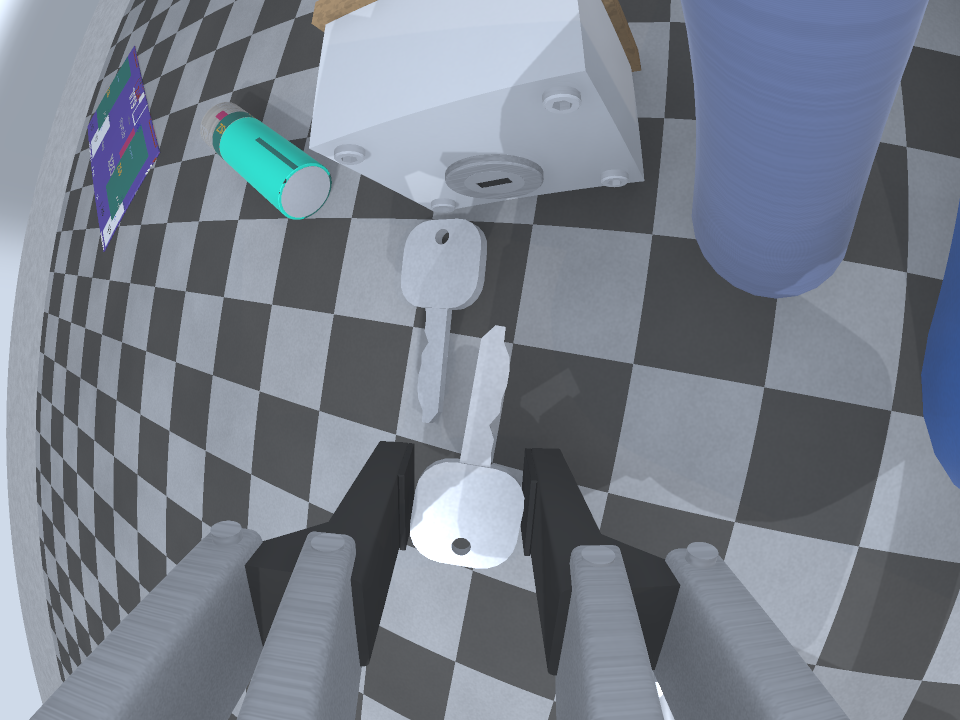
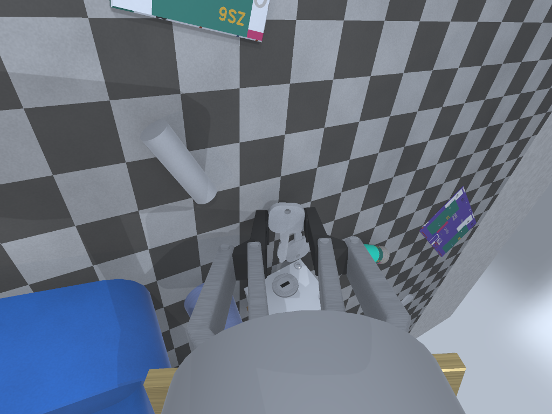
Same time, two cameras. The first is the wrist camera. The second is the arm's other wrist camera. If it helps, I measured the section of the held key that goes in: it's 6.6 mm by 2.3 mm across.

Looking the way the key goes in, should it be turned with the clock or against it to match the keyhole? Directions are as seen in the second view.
Against it
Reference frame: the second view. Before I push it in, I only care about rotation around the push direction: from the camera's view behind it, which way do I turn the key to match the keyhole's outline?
Counterclockwise
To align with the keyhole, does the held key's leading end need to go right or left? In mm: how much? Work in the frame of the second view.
1 mm right
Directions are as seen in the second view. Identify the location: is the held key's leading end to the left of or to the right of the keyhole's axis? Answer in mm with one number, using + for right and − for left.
-1
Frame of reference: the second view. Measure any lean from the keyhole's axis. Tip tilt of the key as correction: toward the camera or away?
As correction, the tip should be tilted 6° away from the camera.
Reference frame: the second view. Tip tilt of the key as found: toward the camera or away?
As found, the tip is tilted 6° toward the camera.
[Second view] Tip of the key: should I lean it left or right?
Right.
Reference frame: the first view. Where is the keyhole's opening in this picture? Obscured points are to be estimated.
(494, 182)
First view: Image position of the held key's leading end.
(500, 326)
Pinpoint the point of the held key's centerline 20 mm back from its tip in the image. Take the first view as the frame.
(482, 425)
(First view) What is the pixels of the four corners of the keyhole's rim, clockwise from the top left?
(475, 183), (507, 177), (513, 182), (482, 188)
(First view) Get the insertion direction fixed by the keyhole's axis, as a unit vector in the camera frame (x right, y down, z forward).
[0.00, -1.00, 0.05]
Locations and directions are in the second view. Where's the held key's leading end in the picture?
(280, 261)
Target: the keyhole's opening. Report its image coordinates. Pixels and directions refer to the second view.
(285, 284)
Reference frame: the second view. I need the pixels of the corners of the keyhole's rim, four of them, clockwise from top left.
(280, 285), (288, 280), (290, 283), (282, 288)
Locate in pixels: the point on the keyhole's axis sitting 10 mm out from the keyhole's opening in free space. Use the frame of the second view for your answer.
(284, 277)
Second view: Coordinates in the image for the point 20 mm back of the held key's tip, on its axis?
(283, 240)
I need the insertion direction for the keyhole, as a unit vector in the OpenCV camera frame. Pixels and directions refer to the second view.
[0.10, 0.72, 0.69]
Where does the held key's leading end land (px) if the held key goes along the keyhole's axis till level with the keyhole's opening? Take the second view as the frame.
(283, 285)
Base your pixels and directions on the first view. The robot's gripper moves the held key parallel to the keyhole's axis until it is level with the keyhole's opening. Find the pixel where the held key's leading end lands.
(498, 181)
